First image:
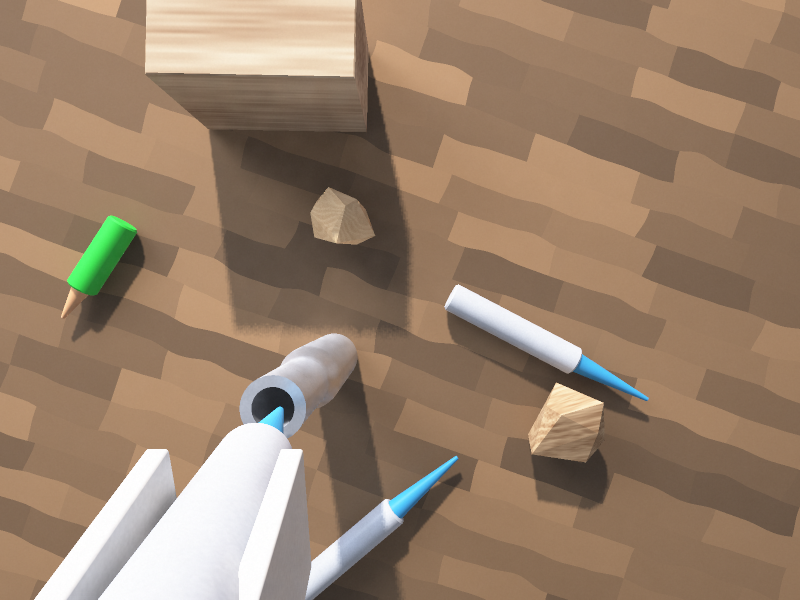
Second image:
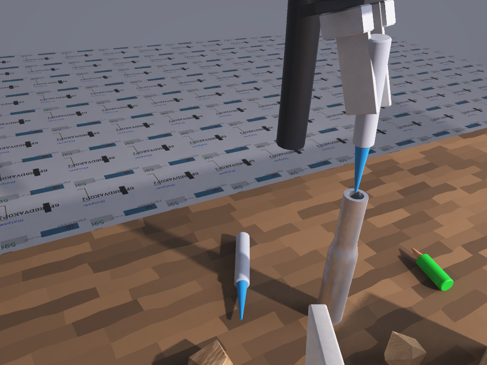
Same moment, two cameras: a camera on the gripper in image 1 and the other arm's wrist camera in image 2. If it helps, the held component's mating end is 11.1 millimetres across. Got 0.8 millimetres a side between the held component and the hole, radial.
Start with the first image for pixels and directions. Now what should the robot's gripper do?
Swing the held component's rear end 7° to the left, pivoting on its tip. Shift the held component 3.2 mm to the left. Then guide it straight in.
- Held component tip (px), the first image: (279, 410)
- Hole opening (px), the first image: (272, 408)
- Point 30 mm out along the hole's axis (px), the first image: (241, 434)
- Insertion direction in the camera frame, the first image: [0.00, 0.00, 1.00]
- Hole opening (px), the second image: (356, 195)
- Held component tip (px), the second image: (355, 191)
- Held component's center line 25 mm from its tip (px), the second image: (359, 165)
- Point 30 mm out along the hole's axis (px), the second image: (363, 161)
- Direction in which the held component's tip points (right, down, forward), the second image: [0.04, 0.81, 0.59]
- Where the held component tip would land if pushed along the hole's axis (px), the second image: (354, 196)
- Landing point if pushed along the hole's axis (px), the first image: (283, 407)
